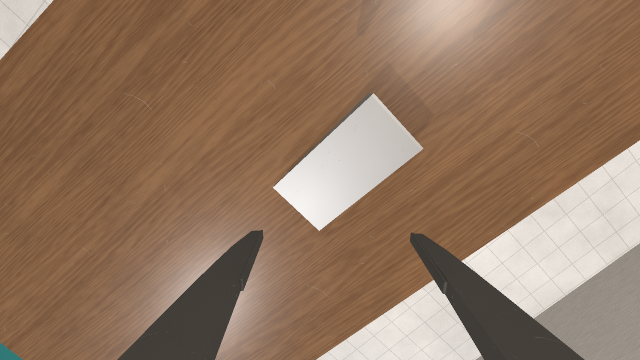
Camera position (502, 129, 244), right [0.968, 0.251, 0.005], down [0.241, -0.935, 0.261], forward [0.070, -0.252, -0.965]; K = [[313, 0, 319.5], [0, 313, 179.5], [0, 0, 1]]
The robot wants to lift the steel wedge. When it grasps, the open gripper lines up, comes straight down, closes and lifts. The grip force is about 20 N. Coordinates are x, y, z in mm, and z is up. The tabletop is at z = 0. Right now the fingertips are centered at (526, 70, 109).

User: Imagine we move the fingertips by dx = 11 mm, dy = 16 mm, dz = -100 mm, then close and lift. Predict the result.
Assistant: A finger hits the steel wedge on the way in.

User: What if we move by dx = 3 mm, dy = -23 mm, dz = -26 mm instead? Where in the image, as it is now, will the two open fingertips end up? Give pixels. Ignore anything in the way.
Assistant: (266, 252) and (388, 254)

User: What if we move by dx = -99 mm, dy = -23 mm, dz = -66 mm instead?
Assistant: (127, 188) and (231, 190)

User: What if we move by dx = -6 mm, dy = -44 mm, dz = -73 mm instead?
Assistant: (259, 243) and (354, 245)

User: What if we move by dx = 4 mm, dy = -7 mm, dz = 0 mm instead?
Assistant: (269, 249) and (414, 251)

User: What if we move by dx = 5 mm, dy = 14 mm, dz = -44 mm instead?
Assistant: (288, 183) and (404, 185)

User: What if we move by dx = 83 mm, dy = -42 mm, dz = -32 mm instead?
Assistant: (389, 303) and (500, 305)

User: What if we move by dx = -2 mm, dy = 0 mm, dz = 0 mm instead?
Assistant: (258, 233) and (405, 235)

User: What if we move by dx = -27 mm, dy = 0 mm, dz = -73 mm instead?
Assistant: (243, 179) and (343, 181)
